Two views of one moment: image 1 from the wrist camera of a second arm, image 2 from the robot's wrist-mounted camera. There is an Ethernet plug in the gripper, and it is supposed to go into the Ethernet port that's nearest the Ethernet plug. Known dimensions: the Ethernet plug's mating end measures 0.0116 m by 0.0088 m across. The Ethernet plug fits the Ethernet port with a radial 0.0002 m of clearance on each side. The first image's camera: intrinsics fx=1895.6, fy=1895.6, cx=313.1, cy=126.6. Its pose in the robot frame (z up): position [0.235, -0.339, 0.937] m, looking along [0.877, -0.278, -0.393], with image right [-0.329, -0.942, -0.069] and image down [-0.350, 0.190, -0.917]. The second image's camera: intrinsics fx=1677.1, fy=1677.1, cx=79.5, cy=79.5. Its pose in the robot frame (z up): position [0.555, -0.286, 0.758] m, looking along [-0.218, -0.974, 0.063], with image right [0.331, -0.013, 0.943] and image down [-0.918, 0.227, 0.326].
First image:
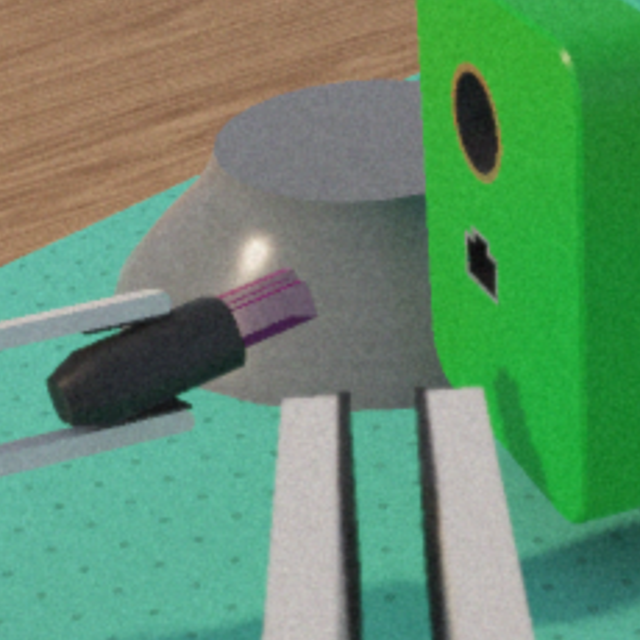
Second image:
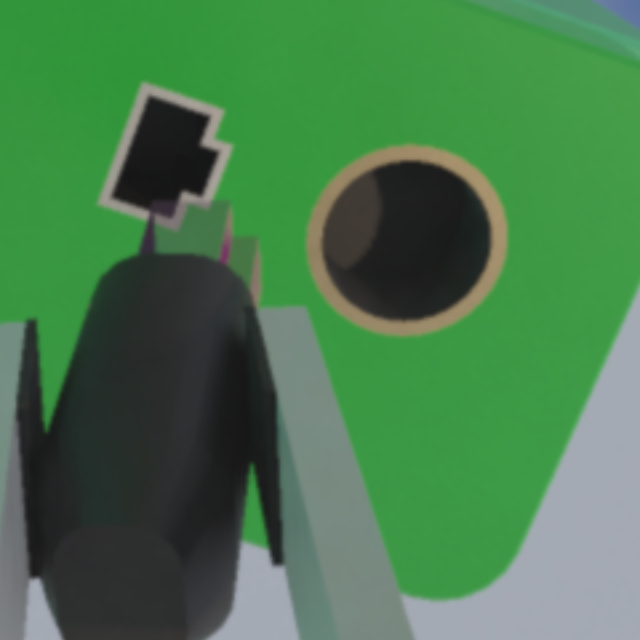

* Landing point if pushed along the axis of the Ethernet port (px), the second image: [178, 154]
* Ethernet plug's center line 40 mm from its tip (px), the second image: [132, 542]

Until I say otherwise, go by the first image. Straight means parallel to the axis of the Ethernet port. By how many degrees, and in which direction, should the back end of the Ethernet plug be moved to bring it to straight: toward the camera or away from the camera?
6°, away from the camera

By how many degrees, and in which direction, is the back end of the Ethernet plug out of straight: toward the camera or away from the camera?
6°, toward the camera
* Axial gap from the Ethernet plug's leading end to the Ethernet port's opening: 33.8 mm

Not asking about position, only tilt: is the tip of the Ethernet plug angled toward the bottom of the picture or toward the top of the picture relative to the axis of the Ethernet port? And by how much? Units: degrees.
Up, 10 deg
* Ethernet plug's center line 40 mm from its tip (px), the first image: [90, 388]

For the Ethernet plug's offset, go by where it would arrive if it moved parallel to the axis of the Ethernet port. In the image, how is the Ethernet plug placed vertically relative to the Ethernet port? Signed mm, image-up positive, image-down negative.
+1.9 mm

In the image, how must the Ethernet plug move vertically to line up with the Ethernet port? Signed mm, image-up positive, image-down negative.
-1.9 mm
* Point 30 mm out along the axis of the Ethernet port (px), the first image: [322, 303]
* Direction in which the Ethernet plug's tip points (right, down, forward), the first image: [0.86, -0.34, 0.39]
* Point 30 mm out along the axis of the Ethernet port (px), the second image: [172, 249]
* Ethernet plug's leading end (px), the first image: [300, 297]
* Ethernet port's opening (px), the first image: [481, 267]

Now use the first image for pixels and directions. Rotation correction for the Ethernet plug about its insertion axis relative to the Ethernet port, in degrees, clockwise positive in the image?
+23

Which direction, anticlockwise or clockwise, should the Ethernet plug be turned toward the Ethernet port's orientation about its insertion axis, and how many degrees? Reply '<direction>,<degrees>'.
clockwise,23
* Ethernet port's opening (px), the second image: [160, 157]
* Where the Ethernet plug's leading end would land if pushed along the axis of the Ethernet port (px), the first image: [479, 256]
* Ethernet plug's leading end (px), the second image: [195, 261]

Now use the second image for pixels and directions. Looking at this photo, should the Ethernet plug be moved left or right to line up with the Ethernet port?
It should be moved left.

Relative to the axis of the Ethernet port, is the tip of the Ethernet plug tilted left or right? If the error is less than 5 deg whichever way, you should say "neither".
Right
